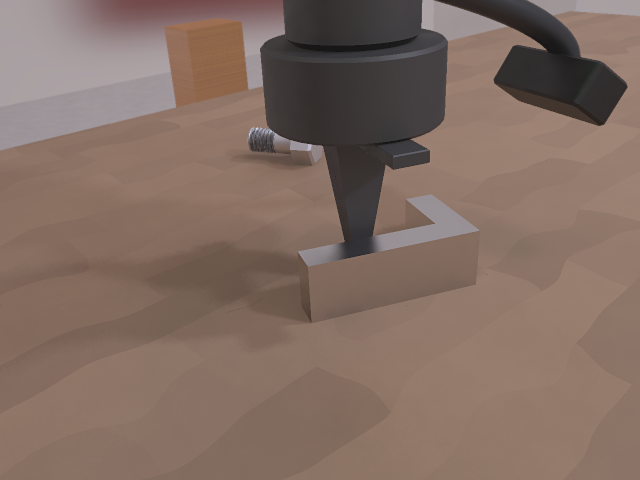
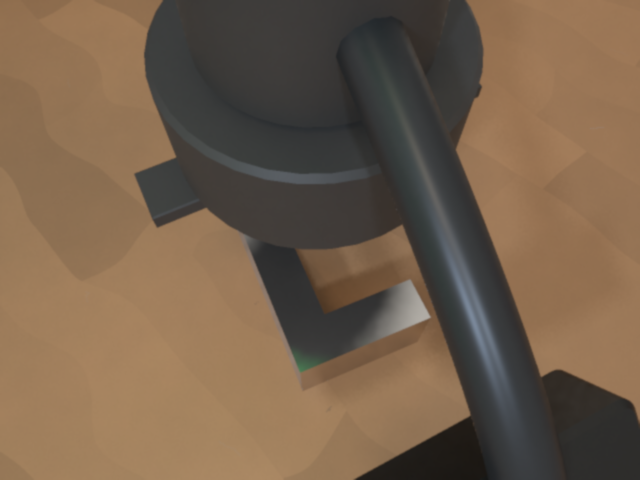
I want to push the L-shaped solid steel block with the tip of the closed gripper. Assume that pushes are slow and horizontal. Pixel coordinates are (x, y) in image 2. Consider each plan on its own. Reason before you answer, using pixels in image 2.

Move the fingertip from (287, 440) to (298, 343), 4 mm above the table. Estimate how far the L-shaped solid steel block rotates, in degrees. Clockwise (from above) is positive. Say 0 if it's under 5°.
Center of mass: (303, 286)
The line of the push goes through the center of mass.
The fingertip meets that side 46° from head-on, so it slides along it, and the force ends up right of the center of mass.
That turns it counterclockwise.
Answer: -12

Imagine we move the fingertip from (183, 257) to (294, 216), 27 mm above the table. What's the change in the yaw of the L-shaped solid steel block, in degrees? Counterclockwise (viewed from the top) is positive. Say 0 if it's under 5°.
Center of mass: (303, 286)
Looking along the push, its line passes 26 mm left of the center of mass.
Pushing on the left turns it clockwise.
Answer: -28

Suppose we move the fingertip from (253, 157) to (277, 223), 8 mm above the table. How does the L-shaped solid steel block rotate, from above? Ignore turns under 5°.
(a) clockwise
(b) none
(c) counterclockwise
Center of mass: (303, 286)
The line of the push goes through the center of mass.
That leaves almost no lever to turn it.
Answer: b

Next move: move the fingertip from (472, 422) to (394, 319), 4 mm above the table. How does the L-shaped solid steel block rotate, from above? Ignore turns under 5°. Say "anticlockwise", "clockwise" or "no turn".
Center of mass: (303, 286)
Looking along the push, its line passes 25 mm right of the center of mass.
Pushing on the right turns it counterclockwise.
Answer: anticlockwise

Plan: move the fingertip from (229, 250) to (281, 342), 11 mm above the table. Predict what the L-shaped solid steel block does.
Center of mass: (303, 286)
Looking along the push, its line passes 18 mm right of the center of mass.
The fingertip meets that side 83° from head-on, so it slides along it, and the force ends up near the center of mass.
Answer: It slides along with almost no turn.

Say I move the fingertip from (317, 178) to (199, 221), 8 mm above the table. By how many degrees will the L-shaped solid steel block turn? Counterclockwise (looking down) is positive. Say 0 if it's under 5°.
Center of mass: (303, 286)
Looking along the push, its line passes 49 mm right of the center of mass.
Pushing on the right turns it counterclockwise.
Answer: 31

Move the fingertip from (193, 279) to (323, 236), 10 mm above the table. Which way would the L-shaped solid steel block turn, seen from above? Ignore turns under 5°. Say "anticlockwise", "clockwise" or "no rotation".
Center of mass: (303, 286)
Looking along the push, its line passes 21 mm left of the center of mass.
Pushing on the left turns it clockwise.
Answer: clockwise

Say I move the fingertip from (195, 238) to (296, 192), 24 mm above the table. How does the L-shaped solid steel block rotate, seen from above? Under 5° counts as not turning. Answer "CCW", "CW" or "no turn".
Center of mass: (303, 286)
Looking along the push, its line passes 36 mm left of the center of mass.
Pushing on the left turns it clockwise.
Answer: CW
